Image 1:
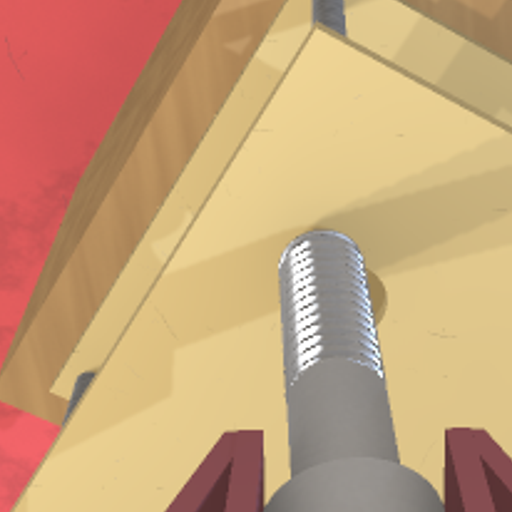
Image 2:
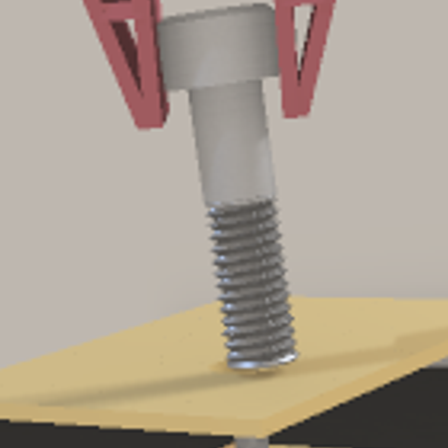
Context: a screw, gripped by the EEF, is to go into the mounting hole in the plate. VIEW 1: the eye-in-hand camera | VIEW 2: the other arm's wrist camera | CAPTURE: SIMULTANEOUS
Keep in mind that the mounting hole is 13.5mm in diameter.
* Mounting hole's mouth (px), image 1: (340, 302)
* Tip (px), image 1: (321, 263)
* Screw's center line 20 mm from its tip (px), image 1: (332, 361)
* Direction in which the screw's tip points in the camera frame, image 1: [-0.08, -0.38, 0.92]
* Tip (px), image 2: (263, 362)
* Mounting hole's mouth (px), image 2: (248, 364)
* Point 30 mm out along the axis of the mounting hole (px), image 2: (234, 182)
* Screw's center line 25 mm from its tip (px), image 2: (241, 207)
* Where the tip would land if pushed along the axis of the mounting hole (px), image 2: (263, 372)
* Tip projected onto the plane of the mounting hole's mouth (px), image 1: (321, 256)
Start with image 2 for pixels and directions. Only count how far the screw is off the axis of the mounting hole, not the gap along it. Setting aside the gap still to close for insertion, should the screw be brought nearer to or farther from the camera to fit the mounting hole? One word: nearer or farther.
farther
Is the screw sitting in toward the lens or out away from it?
in
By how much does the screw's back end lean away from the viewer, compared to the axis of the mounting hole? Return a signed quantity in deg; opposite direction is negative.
1
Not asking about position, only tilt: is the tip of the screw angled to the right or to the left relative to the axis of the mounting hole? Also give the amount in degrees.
3° right
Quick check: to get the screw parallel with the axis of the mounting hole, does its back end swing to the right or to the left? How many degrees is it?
3° right
